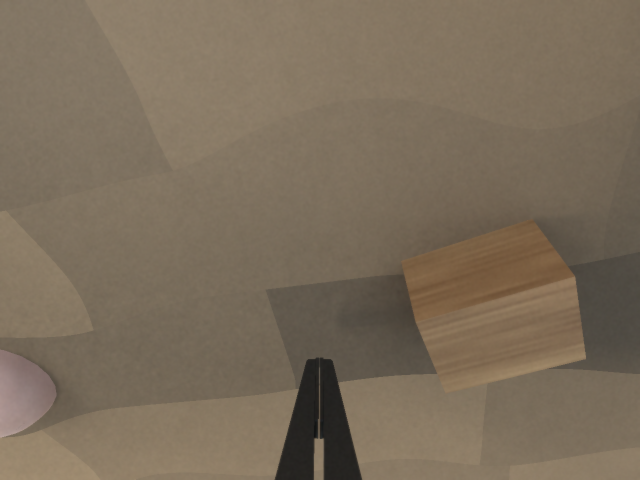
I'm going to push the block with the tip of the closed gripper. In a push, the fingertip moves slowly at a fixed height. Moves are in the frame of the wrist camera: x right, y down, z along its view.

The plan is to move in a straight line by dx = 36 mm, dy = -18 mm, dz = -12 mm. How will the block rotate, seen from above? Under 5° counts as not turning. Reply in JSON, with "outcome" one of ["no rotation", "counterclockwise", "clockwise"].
{"outcome": "clockwise"}
